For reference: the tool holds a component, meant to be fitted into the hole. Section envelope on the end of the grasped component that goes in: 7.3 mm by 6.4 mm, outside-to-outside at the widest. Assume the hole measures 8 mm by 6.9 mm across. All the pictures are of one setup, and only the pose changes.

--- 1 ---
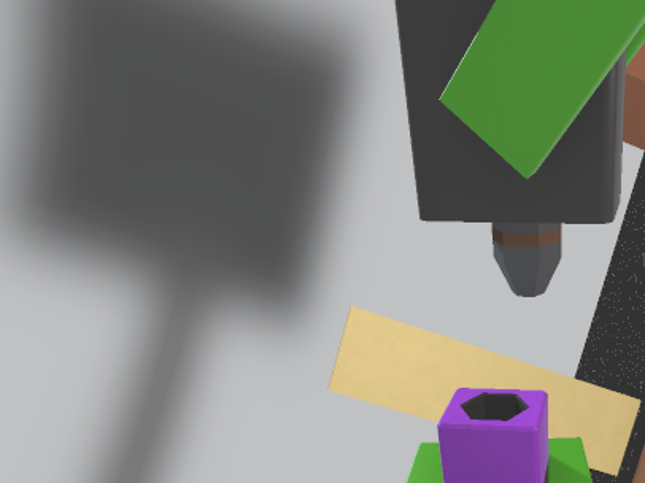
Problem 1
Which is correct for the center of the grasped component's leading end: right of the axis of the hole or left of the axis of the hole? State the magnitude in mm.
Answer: Right, 4.5 mm

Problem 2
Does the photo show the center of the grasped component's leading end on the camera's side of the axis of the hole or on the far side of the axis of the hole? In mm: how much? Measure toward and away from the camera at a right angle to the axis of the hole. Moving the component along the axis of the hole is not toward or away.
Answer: Camera's side, 0.5 mm

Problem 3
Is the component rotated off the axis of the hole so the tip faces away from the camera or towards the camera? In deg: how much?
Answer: 0 degrees
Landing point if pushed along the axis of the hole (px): (531, 406)

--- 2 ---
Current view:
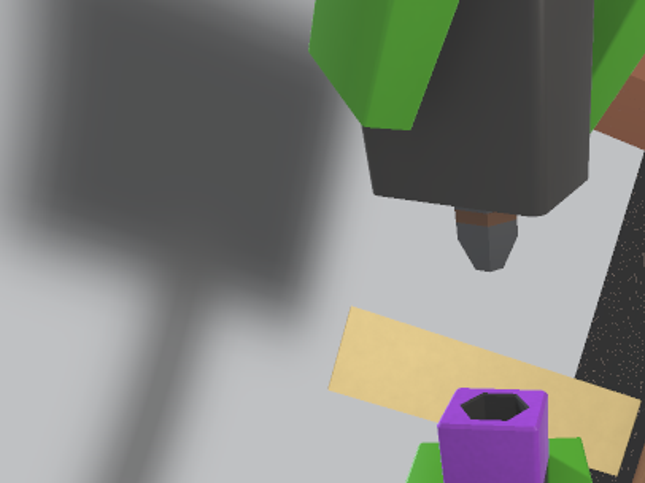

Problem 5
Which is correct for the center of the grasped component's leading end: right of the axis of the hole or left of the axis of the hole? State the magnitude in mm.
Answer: Right, 0.4 mm

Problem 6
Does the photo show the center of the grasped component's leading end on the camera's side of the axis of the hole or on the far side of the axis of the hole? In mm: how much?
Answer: Far side, 2.7 mm

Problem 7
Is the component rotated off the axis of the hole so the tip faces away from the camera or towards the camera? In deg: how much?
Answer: Away, 8 degrees
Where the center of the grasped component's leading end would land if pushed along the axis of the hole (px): (496, 396)

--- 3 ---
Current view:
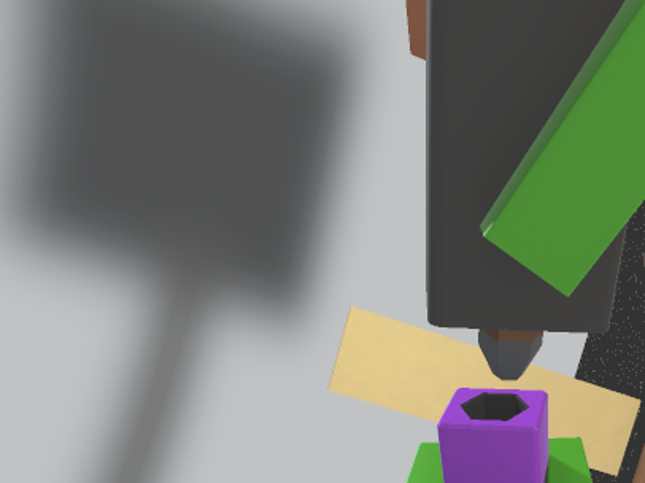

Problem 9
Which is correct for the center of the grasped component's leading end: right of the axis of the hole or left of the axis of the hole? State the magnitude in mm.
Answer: Right, 1.8 mm

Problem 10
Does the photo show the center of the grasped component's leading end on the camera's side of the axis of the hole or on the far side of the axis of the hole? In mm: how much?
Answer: Camera's side, 0.4 mm

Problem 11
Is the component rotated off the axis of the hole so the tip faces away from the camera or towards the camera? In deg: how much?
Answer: Away, 4 degrees
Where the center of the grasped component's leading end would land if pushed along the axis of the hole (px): (509, 406)
